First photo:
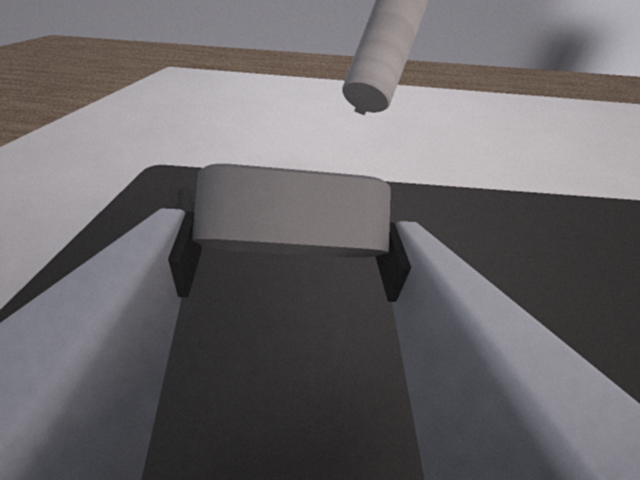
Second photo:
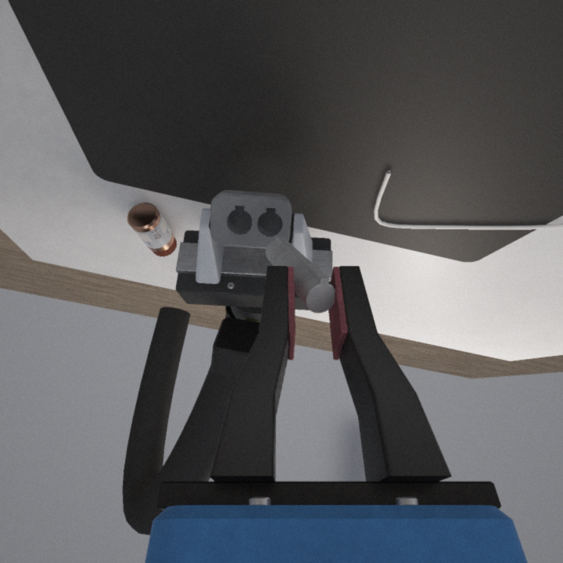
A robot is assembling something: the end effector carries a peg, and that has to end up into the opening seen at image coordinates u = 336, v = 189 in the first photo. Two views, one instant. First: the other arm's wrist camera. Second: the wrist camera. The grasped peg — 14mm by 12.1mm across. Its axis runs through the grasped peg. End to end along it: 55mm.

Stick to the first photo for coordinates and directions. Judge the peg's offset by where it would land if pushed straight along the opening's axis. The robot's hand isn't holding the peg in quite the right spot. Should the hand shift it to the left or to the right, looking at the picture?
It should shift it to the left.

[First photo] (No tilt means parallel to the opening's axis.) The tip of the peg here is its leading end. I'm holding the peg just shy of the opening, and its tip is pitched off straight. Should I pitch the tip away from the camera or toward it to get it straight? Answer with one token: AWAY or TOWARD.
AWAY

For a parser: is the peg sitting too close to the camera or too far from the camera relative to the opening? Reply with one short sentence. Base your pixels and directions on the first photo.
It is too close to the camera.

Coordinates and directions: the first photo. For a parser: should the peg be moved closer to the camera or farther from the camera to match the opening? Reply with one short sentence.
It should be moved farther from the camera.

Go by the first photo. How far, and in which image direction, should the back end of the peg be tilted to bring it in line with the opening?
17.3° to the left

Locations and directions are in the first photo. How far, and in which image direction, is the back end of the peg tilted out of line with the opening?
17.3° to the right
